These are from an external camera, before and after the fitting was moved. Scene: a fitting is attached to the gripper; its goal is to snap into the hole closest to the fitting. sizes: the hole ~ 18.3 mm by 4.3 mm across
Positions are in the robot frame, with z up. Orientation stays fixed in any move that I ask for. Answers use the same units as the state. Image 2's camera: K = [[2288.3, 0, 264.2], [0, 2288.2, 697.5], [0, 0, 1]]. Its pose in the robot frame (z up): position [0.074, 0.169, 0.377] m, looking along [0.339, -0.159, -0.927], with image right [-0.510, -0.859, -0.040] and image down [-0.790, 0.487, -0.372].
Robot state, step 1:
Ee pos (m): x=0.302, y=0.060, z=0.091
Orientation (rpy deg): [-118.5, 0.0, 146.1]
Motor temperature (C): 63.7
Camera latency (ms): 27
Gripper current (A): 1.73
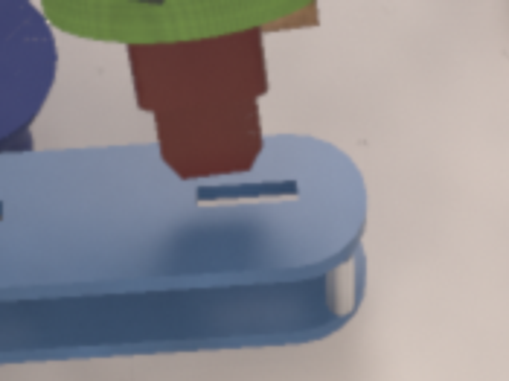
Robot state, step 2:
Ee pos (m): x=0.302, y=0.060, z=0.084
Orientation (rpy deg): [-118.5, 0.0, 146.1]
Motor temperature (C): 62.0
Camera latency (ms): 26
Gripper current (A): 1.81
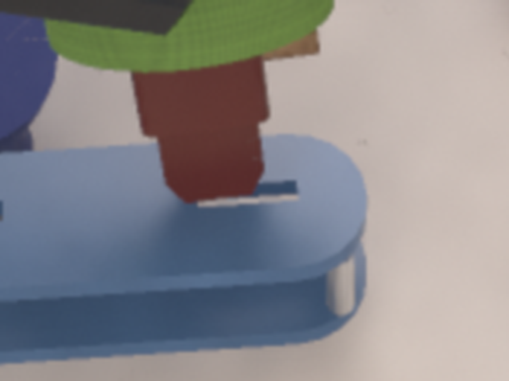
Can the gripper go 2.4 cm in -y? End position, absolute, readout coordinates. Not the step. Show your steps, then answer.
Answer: Now at x=0.302, y=0.060, z=0.084
Move by x=0.000, y=-0.024, z=0.000
x: 0.302 + 0.000 = 0.302
y: 0.060 - 0.024 = 0.036
z: 0.084 + 0.000 = 0.084
So: x=0.302, y=0.036, z=0.084

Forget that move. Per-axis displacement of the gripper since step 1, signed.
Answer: x=0.000, y=0.000, z=-0.007
